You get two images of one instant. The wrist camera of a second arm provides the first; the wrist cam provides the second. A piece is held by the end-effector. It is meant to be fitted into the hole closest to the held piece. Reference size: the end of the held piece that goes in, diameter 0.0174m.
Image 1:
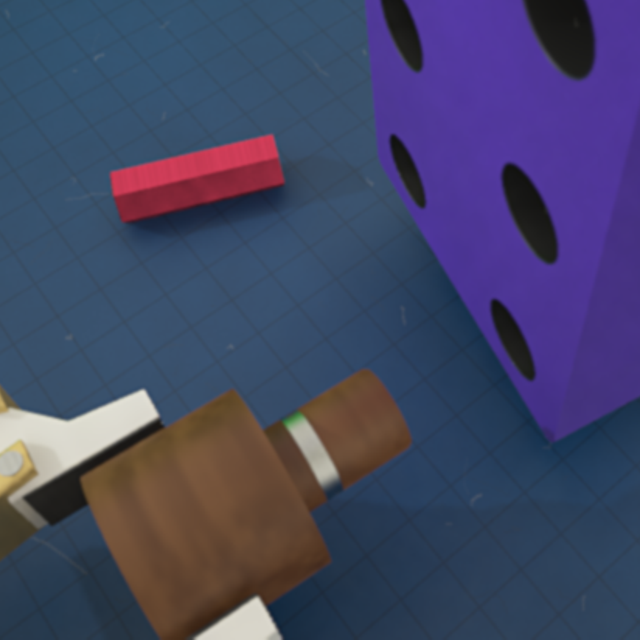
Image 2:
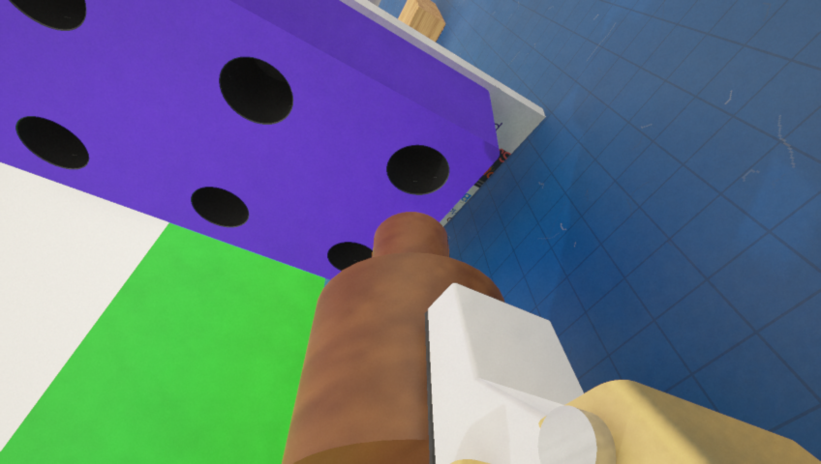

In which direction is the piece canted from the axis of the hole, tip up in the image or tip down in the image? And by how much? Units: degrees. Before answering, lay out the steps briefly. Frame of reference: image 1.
Tip at (388, 406)
50 mm back along its center line: (148, 557)
If it were straight, that would be at (137, 530)
The difference has a component of 28.4 px down in the image
At about 5.74 px/mm, that's 28.4 / 5.74 = 4.9 mm
Its rear end leans asin(4.9 / 50) = 6° that way, so its tip points up in the image
=> up, 6°
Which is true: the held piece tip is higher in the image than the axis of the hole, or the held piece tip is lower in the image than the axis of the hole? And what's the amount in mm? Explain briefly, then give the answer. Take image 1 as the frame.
Tip at (388, 406), hole at (512, 339)
Gap along the axis ≈ 28.7 mm
Pushed straight in, it lands at (516, 342)
Its miss has a component of 4.7 px down in the image
Scale that way ≈ 5.04 px/mm
Offset = 4.7 / 5.04 = 0.9 mm
=> lower, 0.9 mm
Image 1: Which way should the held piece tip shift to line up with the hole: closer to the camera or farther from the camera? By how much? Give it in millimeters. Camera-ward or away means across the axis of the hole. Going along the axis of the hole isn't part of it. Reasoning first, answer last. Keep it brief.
Image 1: tip at (388, 406), hole at (512, 339)
Image 2: tip at (410, 239), hole at (417, 171)
Let g be the gap along the axis, d the offset away from image 1's camera, and s the offset downward in image 1
s ≈ 0.9 mm
In image 1 it looks 27.1 mm out along the axis: 0.96 g + 0.26 d = 27.1
In image 2 it looks -0.7 mm across the axis (right is positive): 0.66 d + 0.76 s = -0.7
Solving: g = 28.8 mm, d = -2.1 mm
=> farther, 2.1 mm
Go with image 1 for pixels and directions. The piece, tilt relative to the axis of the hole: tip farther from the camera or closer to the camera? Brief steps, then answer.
If it were straight, the piece would be seen about 82° from end-on
It's seen about 80° from end-on
Its rear end leans 82 - 80 = 2° closer to the camera, so its tip points farther from the camera
=> farther
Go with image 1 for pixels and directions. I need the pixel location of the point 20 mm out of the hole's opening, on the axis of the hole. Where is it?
(424, 383)
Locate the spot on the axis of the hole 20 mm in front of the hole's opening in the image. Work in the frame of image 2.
(415, 220)
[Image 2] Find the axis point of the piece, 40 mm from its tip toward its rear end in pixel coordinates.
(411, 402)
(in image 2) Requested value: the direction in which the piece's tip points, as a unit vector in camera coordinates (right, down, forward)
[0.00, -0.66, 0.75]
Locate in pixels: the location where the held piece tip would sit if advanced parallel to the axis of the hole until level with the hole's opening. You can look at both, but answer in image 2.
(415, 164)
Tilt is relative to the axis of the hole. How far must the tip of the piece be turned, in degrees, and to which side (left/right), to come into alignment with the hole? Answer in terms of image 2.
3 degrees, right
